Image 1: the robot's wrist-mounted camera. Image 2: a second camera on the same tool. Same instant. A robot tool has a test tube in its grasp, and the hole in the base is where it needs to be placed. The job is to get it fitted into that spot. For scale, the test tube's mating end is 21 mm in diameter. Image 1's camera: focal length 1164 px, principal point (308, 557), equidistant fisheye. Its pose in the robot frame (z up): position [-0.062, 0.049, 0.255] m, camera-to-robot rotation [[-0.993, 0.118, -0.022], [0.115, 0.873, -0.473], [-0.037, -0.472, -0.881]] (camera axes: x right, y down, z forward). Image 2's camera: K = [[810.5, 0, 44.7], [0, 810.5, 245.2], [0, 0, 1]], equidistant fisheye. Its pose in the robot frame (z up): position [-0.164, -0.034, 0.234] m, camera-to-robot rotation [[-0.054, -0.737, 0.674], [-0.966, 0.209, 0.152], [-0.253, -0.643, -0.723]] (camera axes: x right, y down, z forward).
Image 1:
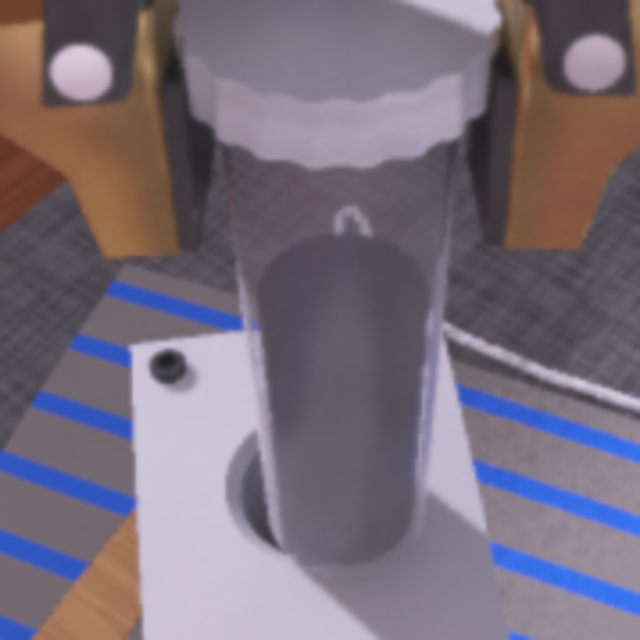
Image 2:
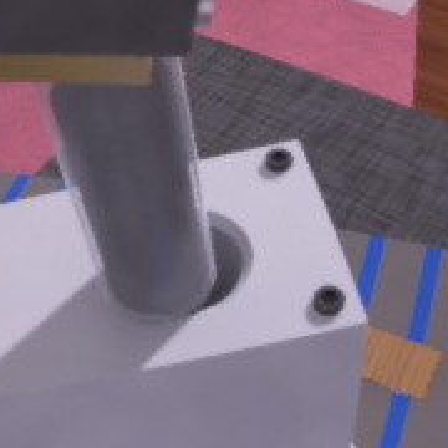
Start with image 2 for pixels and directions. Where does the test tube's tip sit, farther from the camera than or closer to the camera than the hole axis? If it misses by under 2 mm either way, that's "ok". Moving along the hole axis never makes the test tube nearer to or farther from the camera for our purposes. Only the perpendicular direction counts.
Closer
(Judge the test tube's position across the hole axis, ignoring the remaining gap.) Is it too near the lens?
Yes
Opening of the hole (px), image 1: (317, 483)
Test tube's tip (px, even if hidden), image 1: (346, 513)
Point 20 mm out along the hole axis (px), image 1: (312, 398)
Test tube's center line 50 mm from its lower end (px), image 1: (342, 260)
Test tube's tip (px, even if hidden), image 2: (158, 279)
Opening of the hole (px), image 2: (184, 259)
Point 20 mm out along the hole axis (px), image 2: (168, 183)
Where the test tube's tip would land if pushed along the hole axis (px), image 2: (158, 279)
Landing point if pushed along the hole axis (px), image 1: (346, 513)
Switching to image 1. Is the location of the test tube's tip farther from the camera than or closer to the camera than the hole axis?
Closer
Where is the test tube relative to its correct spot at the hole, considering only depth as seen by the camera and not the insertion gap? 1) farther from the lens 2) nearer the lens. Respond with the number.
2
